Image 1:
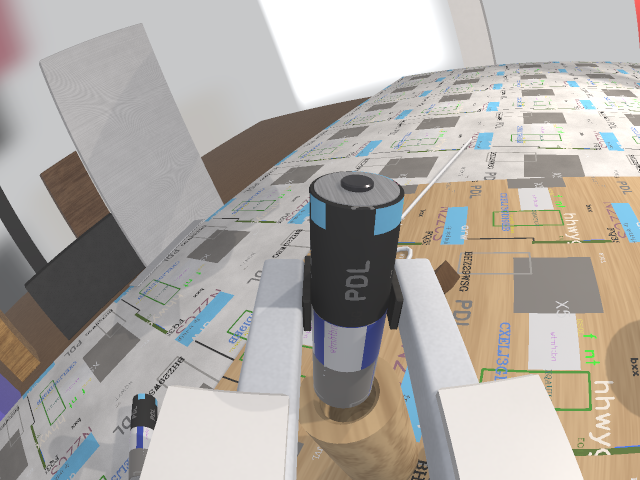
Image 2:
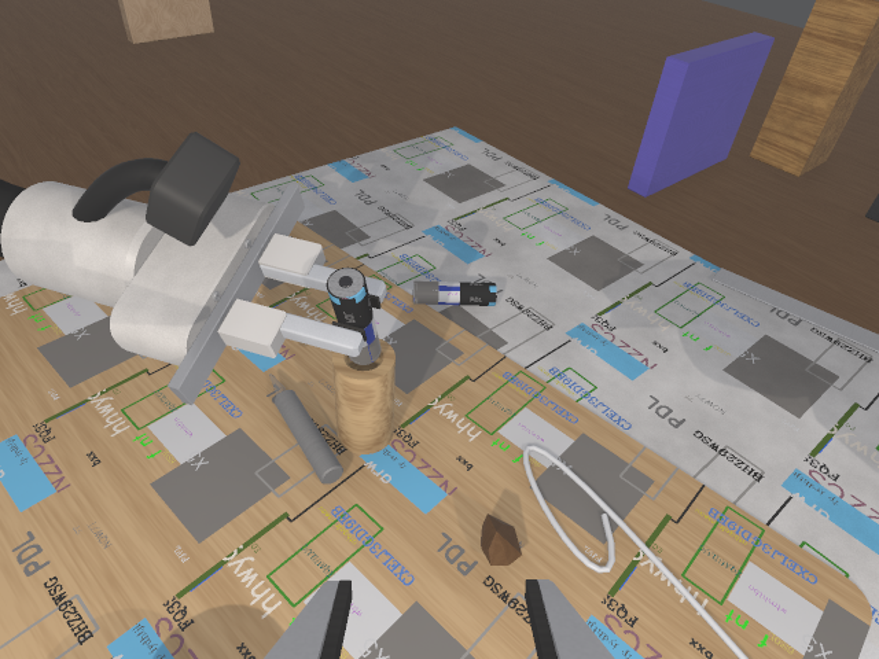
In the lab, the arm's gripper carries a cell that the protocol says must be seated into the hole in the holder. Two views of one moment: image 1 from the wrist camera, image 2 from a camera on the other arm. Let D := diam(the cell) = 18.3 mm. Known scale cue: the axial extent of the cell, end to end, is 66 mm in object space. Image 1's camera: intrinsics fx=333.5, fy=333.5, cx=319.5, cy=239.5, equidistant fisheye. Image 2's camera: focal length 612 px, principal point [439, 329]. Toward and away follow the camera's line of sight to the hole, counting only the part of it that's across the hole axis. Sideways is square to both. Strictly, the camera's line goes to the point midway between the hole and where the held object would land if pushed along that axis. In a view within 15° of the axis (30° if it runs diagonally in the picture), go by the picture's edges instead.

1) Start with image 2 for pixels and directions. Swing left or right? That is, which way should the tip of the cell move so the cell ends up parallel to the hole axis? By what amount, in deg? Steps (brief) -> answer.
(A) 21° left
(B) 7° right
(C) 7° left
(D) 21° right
Tip at [364, 350]
50 mm back along its center line: [350, 300]
If it were straight, that would be at [363, 278]
The difference has a component of 12.7 px left
At about 2.05 px/mm, that's 12.7 / 2.05 = 6.2 mm
Its tail end leans asin(6.2 / 50) = 7° that way, so its tip points right
Answer: C

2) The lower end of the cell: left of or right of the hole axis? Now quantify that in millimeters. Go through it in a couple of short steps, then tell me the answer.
Tip at [364, 350], hole at [363, 356]
Gap along the axis ≈ 5.4 mm
Pushed straight in, it lands at [364, 357]
Its miss has a component of 0.9 px right
Scale that way ≈ 1.8 px/mm
Offset = 0.9 / 1.8 = 0.5 mm
Answer: right, 0.5 mm

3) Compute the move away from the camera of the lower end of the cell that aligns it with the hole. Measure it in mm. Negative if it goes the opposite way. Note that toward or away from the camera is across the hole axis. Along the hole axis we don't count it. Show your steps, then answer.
Image 2: tip at [364, 350], hole at [363, 356]
Image 1: tip at [342, 384], hole at [345, 394]
Let g be the gap along the axis, d the offset away from image 2's camera, and s the offset to the right in image 2
s ≈ 0.5 mm
In image 2 it looks 3.4 mm out along the axis: 0.72 g + 0.7 d = 3.4
In image 1 it looks 0.7 mm across the axis (right is positive): -1.0 d - 0.04 s = 0.7
Solving: g = 5.4 mm, d = -0.7 mm
Answer: 0.7

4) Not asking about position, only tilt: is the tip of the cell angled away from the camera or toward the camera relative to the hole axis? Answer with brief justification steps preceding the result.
Tip at [364, 350]
50 mm back along its center line: [350, 300]
If it were straight, that would be at [363, 278]
The difference has a component of 18.2 px toward the camera
At about 1.25 px/mm, that's 18.2 / 1.25 = 14.6 mm
Its tail end leans asin(14.6 / 50) = 17° that way, so its tip points away from the camera
Answer: away

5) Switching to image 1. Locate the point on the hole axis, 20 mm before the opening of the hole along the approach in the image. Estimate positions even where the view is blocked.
[327, 360]

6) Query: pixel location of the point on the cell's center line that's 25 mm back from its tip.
[347, 331]

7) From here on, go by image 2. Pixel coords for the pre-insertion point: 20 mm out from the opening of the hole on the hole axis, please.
[363, 330]

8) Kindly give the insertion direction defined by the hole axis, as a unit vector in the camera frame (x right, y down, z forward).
[-0.07, 0.75, 0.66]

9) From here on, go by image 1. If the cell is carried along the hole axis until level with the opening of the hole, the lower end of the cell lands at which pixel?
[347, 392]
